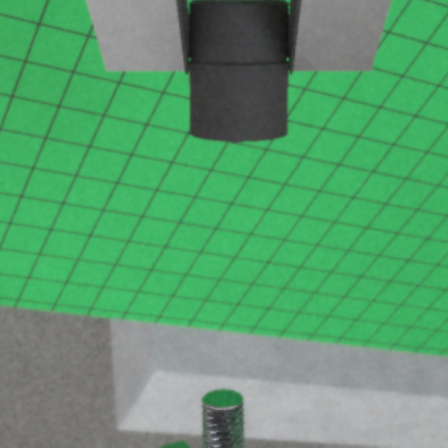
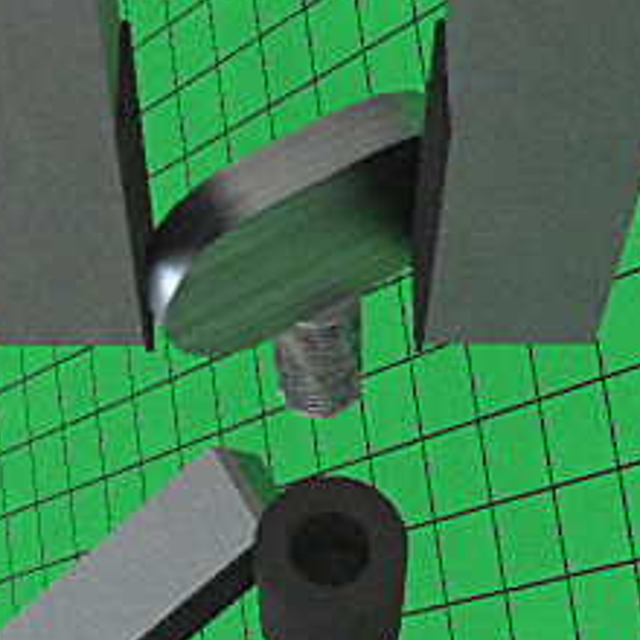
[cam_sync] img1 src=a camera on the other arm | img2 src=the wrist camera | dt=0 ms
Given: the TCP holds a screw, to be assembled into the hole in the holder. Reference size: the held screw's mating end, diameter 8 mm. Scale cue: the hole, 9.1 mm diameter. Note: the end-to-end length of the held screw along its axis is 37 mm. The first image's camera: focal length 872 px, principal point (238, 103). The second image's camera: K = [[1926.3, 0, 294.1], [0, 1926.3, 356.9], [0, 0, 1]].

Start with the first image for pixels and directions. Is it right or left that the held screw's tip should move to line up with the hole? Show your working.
Leading end at (222, 397), hole at (238, 132)
Gap along the axis ≈ 49.3 mm
Pushed straight in, it lands at (221, 136)
Its miss has a component of 16.9 px left
Scale that way ≈ 5.58 px/mm
Offset = 16.9 / 5.58 = 3.0 mm
So: Right
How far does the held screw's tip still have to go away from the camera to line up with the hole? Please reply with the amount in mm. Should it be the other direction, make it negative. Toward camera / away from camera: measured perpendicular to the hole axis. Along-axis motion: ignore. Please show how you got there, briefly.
The first image: leading end at (222, 397), hole at (238, 132)
The second image: leading end at (319, 382), hole at (331, 546)
Let g be the gap along the axis, d the offset away from the first image's camera, and s the offset to the right in the first image
s ≈ -3.0 mm
In the first image it looks 49.1 mm out along the axis: 0.98 g - 0.17 d = 49.1
In the second image it looks -1.2 mm across the axis (right is positive): 0.87 d - 0.5 s = -1.2
Solving: g = 49.6 mm, d = -3.1 mm
So: 3.1
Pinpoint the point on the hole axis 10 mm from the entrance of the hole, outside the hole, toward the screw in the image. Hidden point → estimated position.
(238, 186)
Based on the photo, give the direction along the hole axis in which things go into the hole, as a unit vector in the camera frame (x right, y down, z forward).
[0.00, -0.99, -0.14]
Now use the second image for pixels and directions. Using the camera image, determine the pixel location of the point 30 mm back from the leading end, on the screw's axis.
(309, 202)
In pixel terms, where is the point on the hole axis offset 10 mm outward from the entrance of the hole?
(331, 511)
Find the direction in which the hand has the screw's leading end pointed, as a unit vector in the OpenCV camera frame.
[0.04, 0.47, 0.88]
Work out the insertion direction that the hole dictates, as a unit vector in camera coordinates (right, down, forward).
[0.01, 0.47, 0.88]
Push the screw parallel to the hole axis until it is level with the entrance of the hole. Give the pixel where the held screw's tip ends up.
(320, 580)
